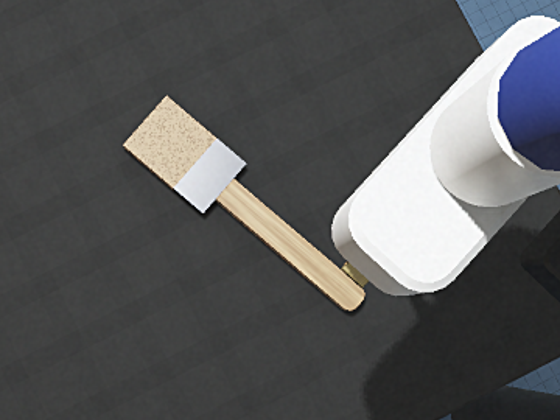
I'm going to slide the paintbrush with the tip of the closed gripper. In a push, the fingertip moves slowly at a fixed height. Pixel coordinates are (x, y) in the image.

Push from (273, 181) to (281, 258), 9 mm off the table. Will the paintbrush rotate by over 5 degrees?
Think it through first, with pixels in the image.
In the image, it goes mostly down.
The center of mass is at (229, 193).
The push's line passes right of the center of mass.
Pushing down, right of the center of mass, turns it clockwise.
Answer: Yes.
